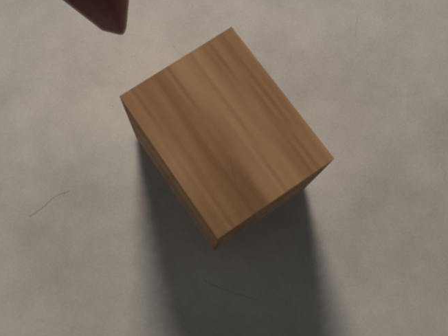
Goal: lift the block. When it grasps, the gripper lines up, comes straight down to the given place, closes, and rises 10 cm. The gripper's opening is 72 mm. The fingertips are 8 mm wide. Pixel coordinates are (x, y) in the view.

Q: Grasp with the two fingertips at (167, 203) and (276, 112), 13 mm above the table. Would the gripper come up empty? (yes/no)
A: no
